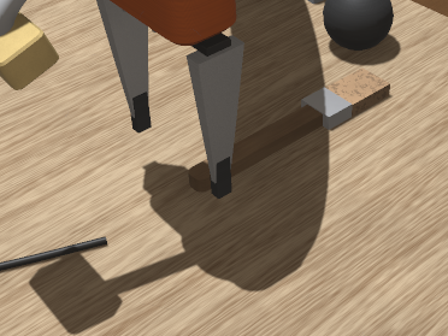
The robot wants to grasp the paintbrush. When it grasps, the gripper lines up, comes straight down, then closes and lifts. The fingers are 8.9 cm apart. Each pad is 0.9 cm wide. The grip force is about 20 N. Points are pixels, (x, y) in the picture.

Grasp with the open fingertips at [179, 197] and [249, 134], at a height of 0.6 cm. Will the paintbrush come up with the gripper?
No.
